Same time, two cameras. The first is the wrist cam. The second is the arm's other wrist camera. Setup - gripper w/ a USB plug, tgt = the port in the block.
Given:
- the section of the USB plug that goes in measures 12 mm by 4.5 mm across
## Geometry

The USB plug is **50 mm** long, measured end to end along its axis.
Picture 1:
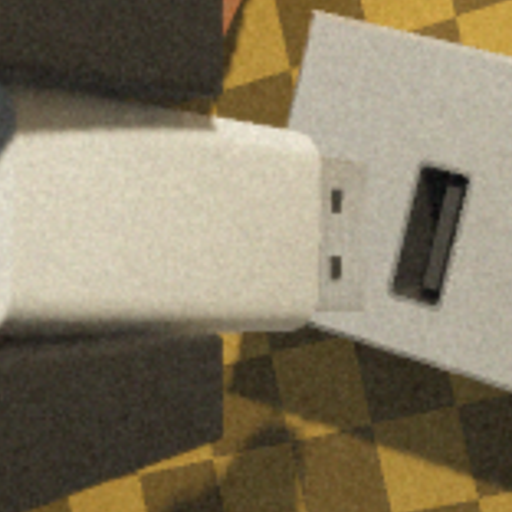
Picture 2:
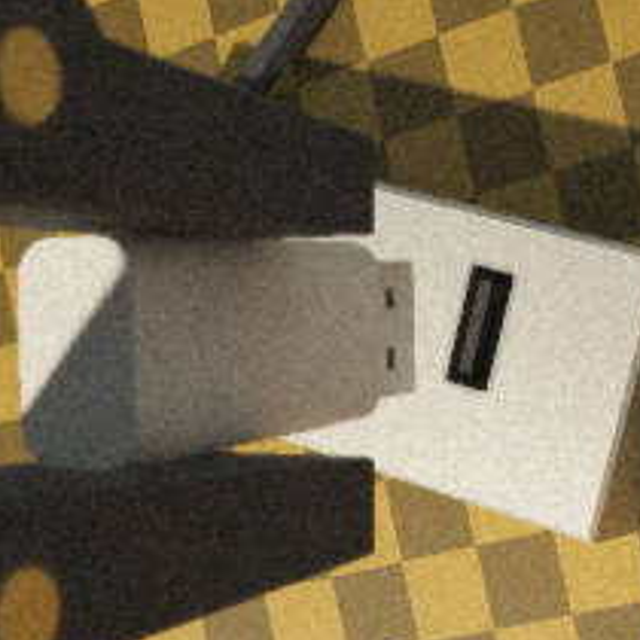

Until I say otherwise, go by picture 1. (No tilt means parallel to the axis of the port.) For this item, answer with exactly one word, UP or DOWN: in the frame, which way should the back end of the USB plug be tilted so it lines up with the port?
DOWN
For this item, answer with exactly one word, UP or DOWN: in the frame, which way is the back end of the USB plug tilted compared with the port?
UP
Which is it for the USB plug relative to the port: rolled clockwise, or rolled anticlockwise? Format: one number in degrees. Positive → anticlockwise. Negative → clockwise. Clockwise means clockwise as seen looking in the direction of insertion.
14.9
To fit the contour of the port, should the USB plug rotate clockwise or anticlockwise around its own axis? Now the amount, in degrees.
14.9° clockwise
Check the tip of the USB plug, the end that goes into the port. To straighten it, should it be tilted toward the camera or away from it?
Away from it
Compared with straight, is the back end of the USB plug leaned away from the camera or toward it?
Away from the camera
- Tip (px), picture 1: (343, 236)
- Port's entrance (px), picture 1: (430, 235)
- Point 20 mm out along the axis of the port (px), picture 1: (342, 237)
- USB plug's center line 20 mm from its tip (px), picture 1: (218, 227)
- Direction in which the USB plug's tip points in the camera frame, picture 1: [0.49, 0.05, 0.87]
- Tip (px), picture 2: (392, 326)
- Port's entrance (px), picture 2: (479, 328)
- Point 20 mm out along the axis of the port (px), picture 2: (389, 325)
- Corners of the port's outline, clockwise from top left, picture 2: (473, 263), (515, 274), (486, 393), (444, 380)
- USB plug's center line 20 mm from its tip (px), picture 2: (291, 335)
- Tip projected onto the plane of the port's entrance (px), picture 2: (480, 328)
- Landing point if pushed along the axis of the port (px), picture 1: (428, 234)
